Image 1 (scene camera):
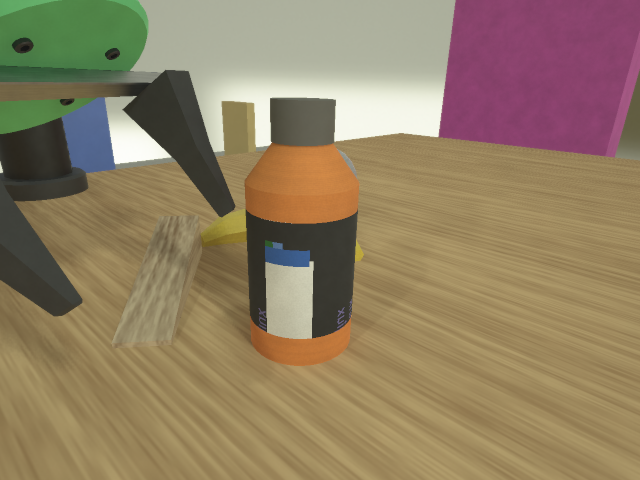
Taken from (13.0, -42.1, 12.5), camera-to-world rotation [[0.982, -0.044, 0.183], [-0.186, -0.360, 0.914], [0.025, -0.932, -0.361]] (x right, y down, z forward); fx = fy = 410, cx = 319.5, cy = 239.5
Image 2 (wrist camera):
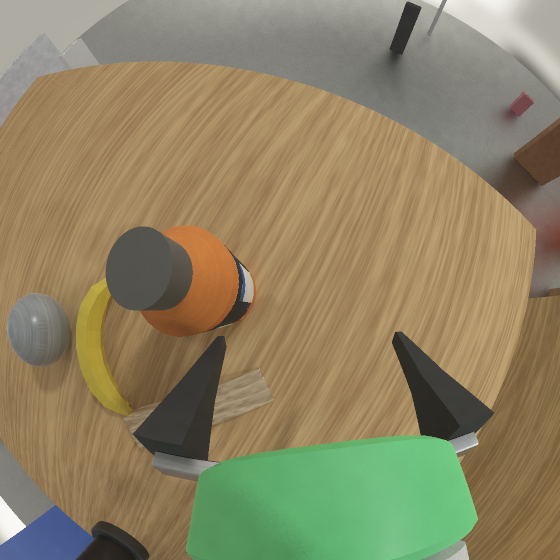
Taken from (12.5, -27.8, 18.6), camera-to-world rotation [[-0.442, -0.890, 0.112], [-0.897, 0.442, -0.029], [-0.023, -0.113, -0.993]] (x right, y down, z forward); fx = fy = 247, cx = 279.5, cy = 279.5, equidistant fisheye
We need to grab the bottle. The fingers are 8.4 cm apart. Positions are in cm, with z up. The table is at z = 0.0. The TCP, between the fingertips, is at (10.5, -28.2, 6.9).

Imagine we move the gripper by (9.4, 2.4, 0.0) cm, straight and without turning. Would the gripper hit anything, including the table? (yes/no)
yes

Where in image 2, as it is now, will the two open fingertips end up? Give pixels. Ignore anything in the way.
(131, 207) and (269, 194)

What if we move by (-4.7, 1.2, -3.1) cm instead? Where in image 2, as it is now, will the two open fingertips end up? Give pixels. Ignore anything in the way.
(254, 407) and (384, 401)

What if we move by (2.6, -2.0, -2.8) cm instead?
(247, 281) and (383, 279)

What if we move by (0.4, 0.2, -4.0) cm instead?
(235, 329) and (363, 326)

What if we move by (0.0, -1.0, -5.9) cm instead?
(258, 324) and (372, 322)

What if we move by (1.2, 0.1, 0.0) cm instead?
(213, 320) and (382, 317)

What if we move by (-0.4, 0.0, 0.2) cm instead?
(227, 348) and (397, 343)

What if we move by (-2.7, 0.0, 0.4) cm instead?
(248, 391) and (414, 381)

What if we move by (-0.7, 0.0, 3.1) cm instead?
(214, 369) and (430, 359)
